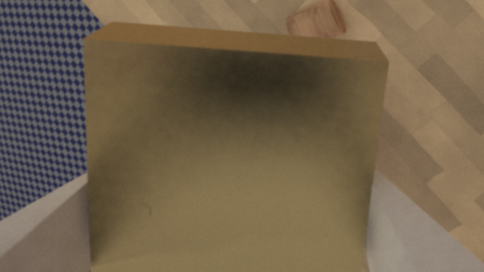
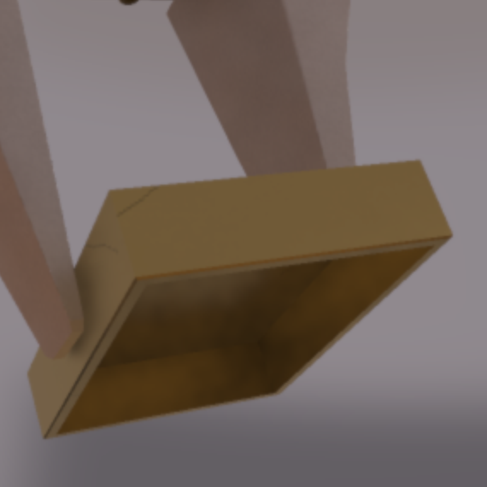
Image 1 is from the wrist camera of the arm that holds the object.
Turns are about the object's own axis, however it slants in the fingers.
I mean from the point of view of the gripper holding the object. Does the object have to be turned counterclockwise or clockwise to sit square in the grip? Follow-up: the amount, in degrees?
4.5° counterclockwise
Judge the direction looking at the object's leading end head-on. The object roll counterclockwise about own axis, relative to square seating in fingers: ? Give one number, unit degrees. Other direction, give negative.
4.5
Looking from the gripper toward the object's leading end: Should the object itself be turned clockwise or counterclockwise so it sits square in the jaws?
counterclockwise
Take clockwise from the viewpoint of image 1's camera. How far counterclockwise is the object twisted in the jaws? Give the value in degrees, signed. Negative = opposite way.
-4.5
